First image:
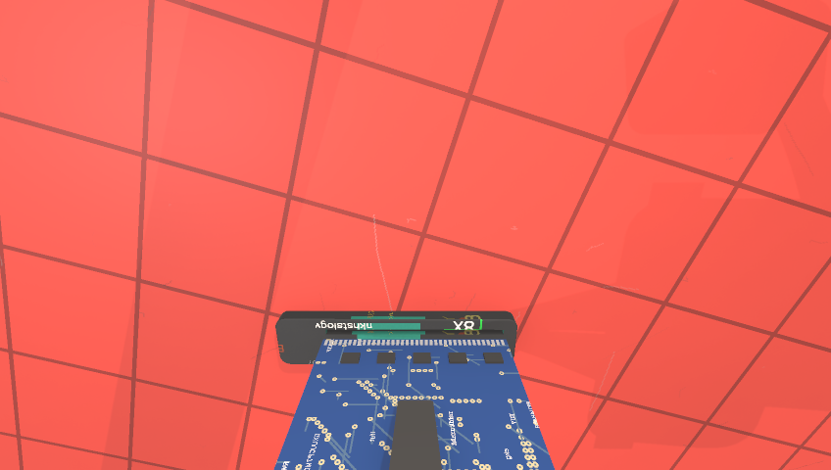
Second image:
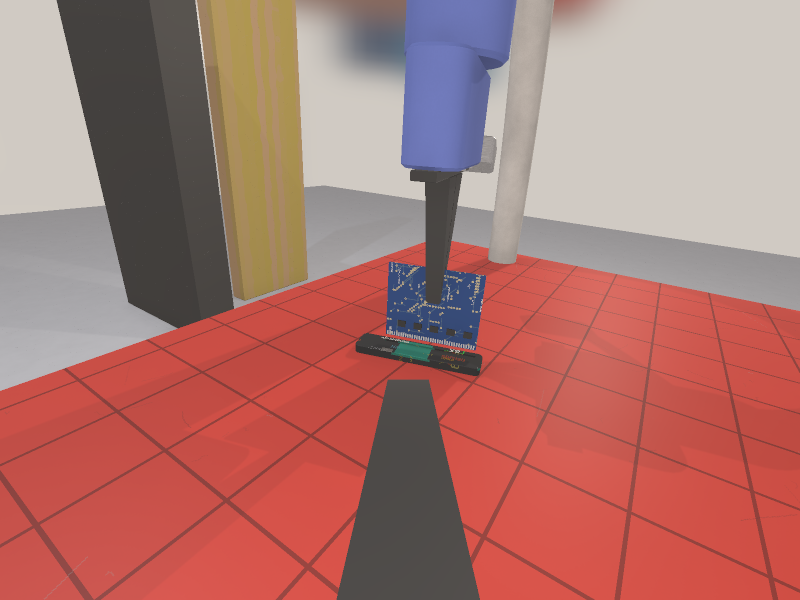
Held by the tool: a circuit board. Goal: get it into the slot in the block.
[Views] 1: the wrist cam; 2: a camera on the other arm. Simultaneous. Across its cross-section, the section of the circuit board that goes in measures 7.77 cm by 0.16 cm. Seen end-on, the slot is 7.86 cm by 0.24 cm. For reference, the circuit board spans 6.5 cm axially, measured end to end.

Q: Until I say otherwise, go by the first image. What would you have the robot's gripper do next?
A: It's lined up and straight, so push it straight in.
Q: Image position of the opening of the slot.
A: (414, 331)
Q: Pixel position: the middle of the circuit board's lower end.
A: (414, 340)
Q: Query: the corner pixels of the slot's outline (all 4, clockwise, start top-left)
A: (327, 329), (501, 329), (501, 334), (328, 334)
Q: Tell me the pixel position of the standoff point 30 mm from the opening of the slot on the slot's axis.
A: (414, 380)
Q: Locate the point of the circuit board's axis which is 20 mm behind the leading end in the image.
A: (414, 373)
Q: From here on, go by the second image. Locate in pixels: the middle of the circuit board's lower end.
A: (429, 341)
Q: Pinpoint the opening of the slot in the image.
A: (429, 348)
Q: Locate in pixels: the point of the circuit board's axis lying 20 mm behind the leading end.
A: (431, 320)
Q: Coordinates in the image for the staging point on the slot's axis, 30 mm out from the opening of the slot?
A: (431, 316)
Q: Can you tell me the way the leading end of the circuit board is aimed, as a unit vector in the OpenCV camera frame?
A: [-0.06, 0.92, 0.38]
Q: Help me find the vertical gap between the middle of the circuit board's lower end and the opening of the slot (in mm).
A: 6.2 mm
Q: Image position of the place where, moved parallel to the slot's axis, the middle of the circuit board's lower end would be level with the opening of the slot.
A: (429, 348)
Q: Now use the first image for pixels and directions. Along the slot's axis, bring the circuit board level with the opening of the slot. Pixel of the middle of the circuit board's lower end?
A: (414, 332)
